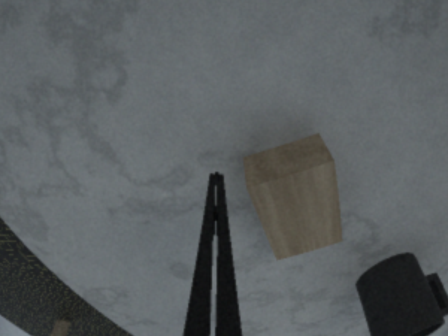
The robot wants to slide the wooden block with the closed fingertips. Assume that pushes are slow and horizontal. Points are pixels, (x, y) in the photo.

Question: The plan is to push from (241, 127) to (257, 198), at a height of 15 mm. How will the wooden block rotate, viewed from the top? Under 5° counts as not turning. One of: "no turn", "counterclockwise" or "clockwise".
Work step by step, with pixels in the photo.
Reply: In the photo, it goes mostly down.
The center of mass is at (297, 203).
The push's line passes left of the center of mass.
Pushing down, left of the center of mass, turns it counterclockwise.
Answer: counterclockwise
